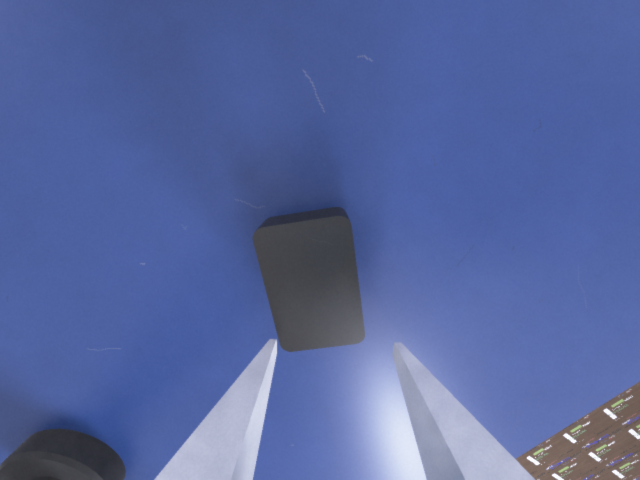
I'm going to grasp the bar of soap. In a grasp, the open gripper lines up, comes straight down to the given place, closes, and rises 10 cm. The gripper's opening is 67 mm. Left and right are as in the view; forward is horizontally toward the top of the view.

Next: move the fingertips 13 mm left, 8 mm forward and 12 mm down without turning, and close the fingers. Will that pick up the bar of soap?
Yes.

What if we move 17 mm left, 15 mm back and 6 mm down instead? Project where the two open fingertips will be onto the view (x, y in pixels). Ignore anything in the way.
[251, 357] and [360, 360]

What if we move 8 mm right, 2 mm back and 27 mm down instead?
[295, 318] and [393, 321]
